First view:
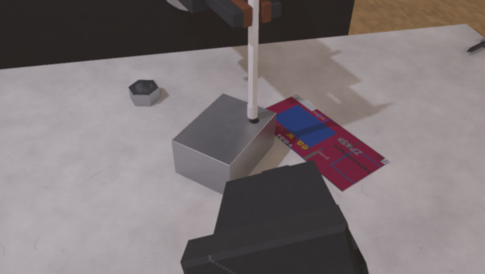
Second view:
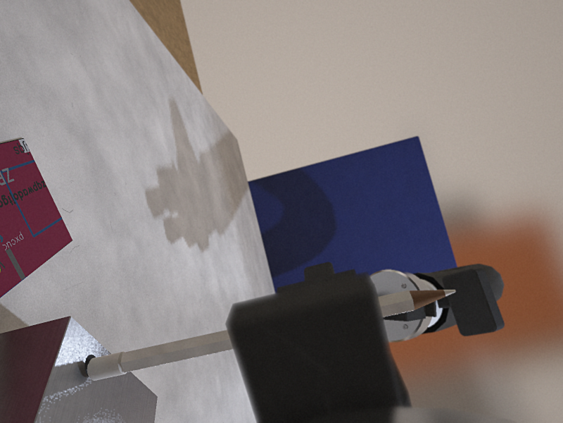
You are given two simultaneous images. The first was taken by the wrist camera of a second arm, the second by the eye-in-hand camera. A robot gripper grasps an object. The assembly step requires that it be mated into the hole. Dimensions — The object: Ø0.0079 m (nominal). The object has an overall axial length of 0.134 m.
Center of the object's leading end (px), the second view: (91, 369)

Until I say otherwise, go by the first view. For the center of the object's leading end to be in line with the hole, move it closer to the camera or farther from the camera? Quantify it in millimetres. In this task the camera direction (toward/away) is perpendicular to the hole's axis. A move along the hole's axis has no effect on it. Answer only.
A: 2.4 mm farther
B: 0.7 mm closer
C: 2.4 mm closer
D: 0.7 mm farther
C

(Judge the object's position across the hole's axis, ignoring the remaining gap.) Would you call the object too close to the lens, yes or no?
No
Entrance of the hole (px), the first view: (254, 120)
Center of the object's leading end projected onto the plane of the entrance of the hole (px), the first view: (252, 118)
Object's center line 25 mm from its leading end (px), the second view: (156, 355)
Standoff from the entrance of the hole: 1.6 mm
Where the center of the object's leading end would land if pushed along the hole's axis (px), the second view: (87, 370)

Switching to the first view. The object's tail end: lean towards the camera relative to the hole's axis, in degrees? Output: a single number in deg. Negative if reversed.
+1
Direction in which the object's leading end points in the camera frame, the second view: [-0.97, 0.23, 0.07]

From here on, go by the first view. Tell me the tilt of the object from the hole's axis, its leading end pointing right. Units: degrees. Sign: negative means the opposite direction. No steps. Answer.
+1

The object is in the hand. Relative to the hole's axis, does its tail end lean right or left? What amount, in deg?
1° left
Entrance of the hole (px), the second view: (91, 366)
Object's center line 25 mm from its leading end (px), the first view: (252, 91)
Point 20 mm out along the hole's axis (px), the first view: (254, 100)
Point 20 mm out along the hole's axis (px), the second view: (141, 354)
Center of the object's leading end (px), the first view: (252, 116)
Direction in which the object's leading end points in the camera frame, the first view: [0.01, 0.74, 0.67]

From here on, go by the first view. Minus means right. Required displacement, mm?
-1.5 mm

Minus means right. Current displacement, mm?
1.5 mm
